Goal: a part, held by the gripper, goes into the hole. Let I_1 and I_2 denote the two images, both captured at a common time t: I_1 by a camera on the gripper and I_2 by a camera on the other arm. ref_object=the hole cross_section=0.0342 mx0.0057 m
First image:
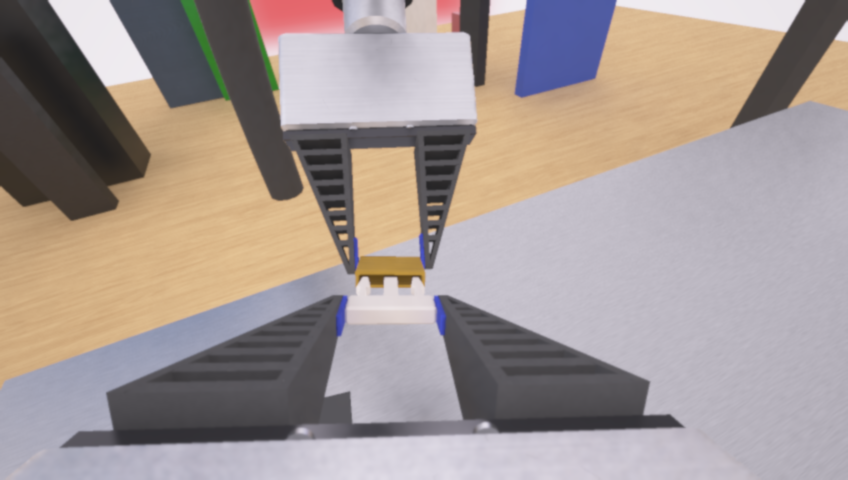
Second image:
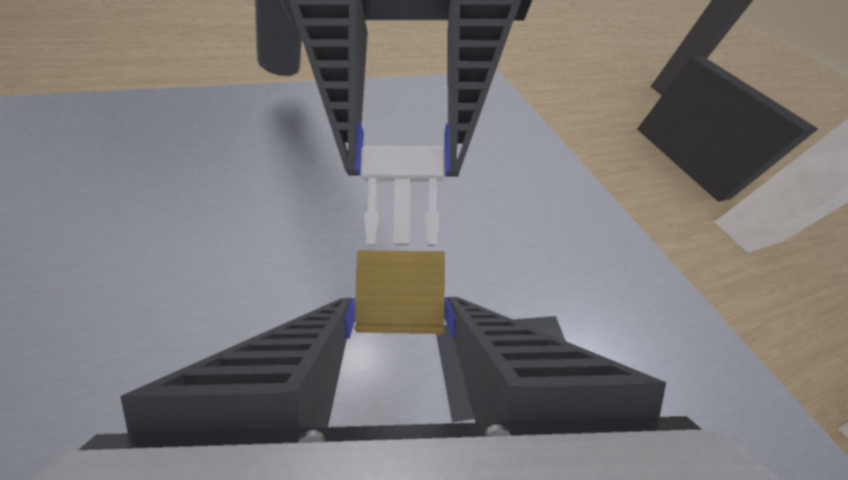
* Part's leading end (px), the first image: x=390, y=281
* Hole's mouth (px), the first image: x=390, y=279
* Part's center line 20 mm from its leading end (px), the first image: x=390, y=295
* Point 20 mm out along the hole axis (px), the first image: x=390, y=293
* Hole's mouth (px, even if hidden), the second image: x=401, y=251
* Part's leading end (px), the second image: x=401, y=244
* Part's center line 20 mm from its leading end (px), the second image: x=402, y=200
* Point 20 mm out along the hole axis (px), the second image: x=402, y=206
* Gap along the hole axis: 3.0 mm
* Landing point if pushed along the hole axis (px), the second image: x=401, y=251
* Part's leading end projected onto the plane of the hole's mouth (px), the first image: x=390, y=279
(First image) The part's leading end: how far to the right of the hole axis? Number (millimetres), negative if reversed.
0.0
